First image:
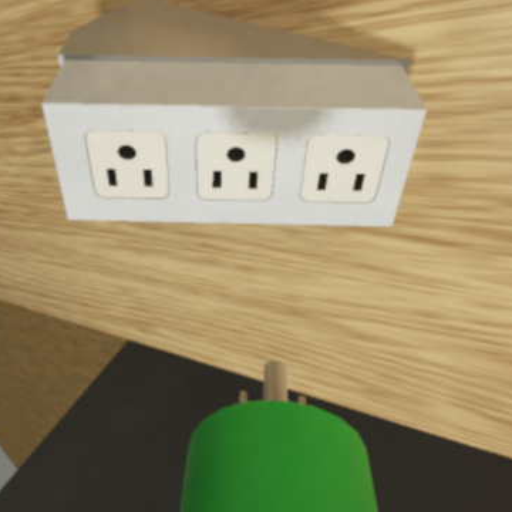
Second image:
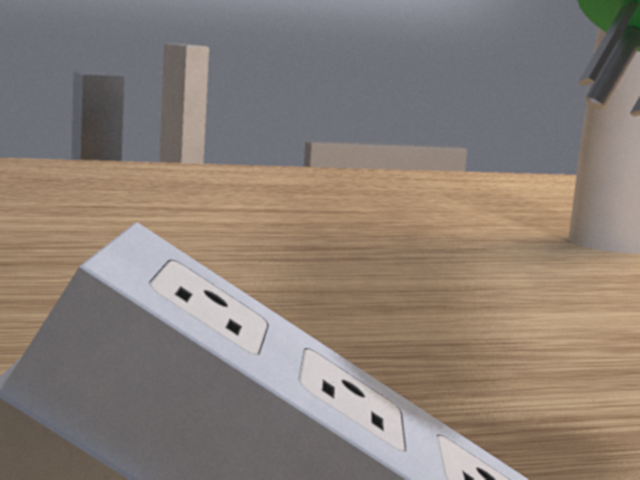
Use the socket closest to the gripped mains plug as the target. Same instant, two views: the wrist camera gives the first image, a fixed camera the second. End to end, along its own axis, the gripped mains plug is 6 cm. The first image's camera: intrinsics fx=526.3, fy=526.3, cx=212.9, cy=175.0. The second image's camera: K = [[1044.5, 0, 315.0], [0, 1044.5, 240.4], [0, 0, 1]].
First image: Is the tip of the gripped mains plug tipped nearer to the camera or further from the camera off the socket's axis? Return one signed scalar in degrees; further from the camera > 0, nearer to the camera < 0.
11
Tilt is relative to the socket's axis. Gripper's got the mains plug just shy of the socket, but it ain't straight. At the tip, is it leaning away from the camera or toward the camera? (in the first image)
Away
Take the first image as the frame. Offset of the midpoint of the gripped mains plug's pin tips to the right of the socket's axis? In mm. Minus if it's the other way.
7.8
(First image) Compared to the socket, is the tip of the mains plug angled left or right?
Right.
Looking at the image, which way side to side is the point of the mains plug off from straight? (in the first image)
Right
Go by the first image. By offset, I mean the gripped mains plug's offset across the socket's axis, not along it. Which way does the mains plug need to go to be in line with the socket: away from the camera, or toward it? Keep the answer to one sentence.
It needs to go away from the camera.
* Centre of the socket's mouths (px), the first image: (235, 168)
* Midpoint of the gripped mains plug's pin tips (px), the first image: (273, 386)
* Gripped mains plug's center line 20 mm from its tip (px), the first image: (274, 473)
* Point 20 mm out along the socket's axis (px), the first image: (235, 207)
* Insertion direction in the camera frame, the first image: [0.03, -0.62, 0.78]
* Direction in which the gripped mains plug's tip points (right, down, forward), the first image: [0.09, -0.45, 0.89]
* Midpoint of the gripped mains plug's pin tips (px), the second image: (602, 101)
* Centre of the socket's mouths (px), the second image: (353, 397)
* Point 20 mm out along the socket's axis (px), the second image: (404, 324)
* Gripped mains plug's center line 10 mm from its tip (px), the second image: (626, 60)
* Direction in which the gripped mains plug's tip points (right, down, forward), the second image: [-0.50, 0.87, -0.02]
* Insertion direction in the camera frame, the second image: [-0.56, 0.81, 0.17]
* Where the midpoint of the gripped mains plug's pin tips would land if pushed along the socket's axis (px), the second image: (381, 409)
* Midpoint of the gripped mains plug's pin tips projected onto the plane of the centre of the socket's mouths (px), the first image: (257, 160)
